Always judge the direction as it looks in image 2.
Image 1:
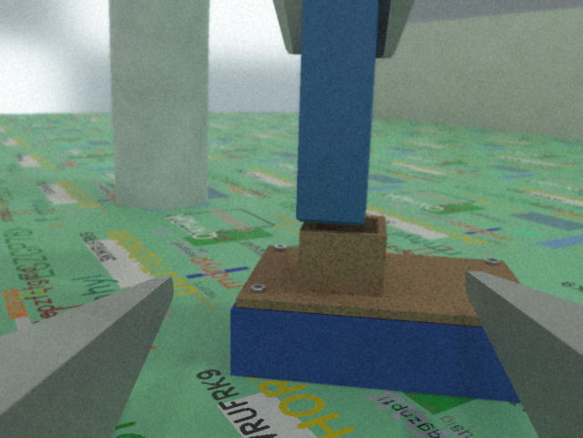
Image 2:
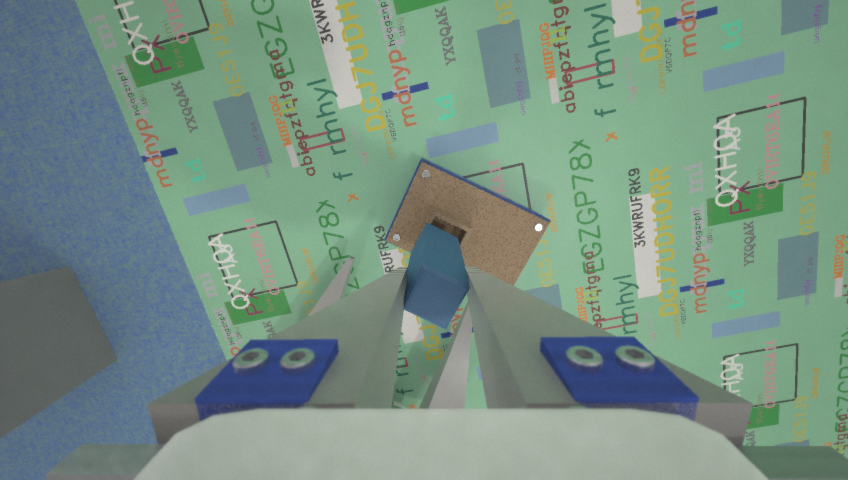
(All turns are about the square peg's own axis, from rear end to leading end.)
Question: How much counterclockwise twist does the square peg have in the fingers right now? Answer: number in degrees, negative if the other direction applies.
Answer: -28
